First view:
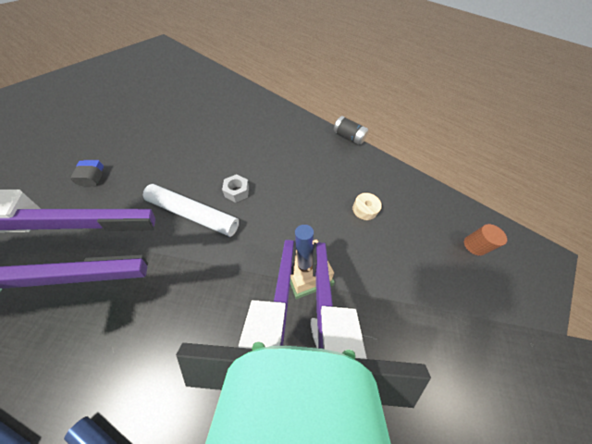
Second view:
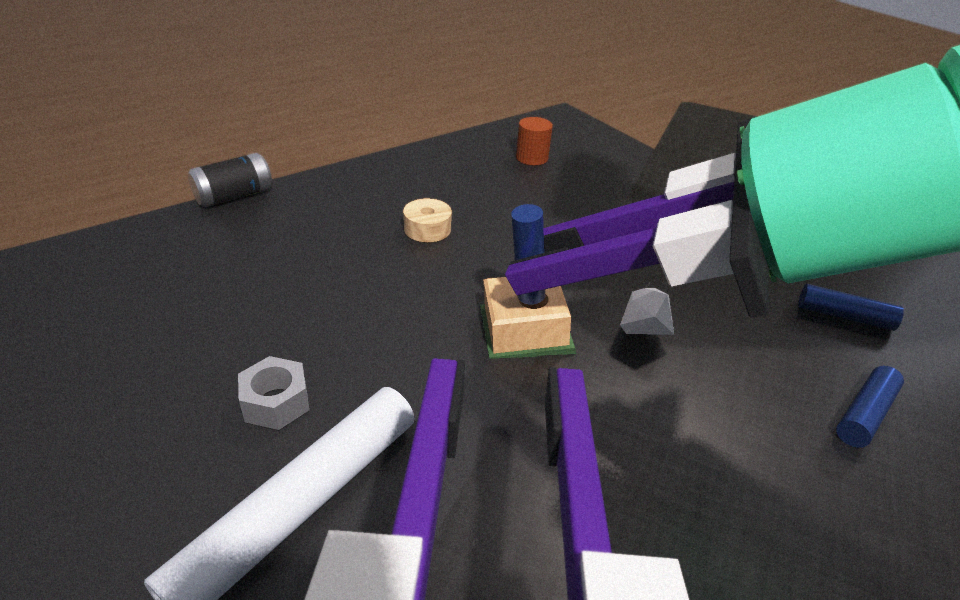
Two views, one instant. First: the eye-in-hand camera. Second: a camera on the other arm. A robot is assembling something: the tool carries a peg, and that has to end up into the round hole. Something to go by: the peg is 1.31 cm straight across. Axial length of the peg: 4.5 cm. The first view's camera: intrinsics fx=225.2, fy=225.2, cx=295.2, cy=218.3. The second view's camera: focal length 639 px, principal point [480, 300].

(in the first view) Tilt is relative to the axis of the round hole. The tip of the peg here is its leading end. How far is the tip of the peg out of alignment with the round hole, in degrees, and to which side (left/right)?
3 degrees, right

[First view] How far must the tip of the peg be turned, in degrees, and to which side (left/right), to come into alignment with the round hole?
3 degrees, left

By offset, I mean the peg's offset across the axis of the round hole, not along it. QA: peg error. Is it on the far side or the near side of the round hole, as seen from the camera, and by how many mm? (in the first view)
Far side, 0.7 mm

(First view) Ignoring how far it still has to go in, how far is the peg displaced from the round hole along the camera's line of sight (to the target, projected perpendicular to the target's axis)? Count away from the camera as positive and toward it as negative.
+0.7 mm

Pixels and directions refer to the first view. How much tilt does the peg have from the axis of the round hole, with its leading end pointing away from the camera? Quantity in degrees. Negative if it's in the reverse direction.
-2

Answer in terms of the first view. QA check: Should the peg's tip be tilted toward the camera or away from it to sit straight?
The tip should be tilted 2° away from the camera.
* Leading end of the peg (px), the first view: [304, 262]
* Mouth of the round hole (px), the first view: [305, 265]
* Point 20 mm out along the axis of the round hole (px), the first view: [306, 254]
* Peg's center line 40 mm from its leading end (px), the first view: [304, 236]
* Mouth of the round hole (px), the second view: [533, 299]
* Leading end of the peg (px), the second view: [531, 294]
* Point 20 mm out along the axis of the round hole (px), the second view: [533, 264]
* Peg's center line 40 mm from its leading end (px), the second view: [527, 224]
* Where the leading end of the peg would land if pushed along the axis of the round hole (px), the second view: [531, 300]
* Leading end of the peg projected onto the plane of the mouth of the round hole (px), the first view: [304, 264]
